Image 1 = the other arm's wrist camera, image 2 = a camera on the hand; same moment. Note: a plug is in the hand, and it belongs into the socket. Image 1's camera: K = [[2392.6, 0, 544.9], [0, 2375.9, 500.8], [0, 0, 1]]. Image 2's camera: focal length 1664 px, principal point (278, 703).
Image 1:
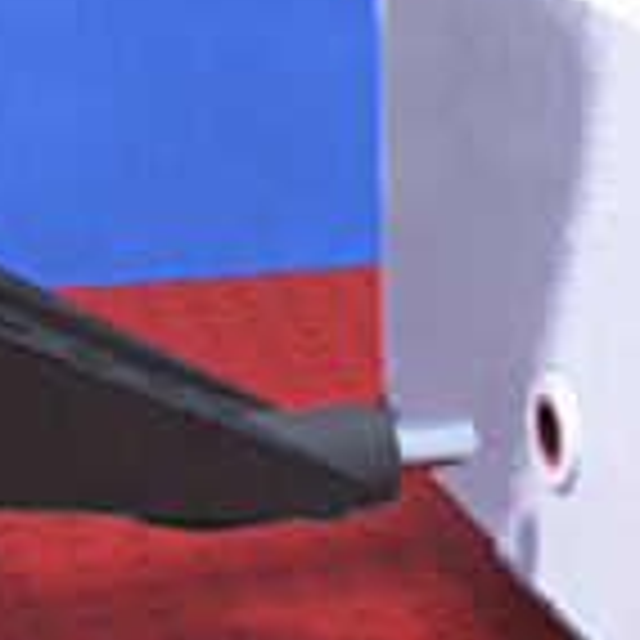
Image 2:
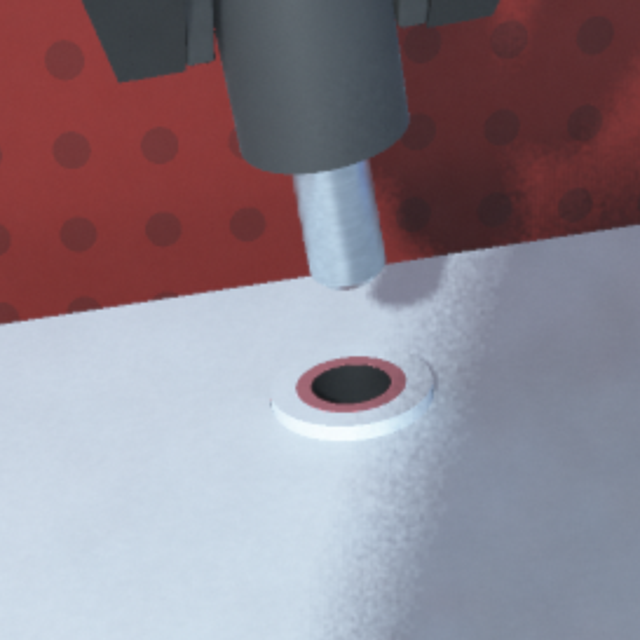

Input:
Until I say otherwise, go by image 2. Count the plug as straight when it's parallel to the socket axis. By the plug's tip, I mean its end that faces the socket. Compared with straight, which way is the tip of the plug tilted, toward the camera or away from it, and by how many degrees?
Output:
Away from the camera, 3°
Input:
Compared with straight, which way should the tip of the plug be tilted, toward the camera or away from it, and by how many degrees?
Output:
Toward the camera, 3°
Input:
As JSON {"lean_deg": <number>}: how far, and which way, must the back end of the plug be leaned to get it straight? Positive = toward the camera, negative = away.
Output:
{"lean_deg": -3}
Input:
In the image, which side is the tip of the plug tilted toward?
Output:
Right
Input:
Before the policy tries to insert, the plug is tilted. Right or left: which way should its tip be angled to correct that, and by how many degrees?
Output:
Left, 5 degrees
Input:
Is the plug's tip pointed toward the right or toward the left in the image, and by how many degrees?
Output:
Toward the right, 5°
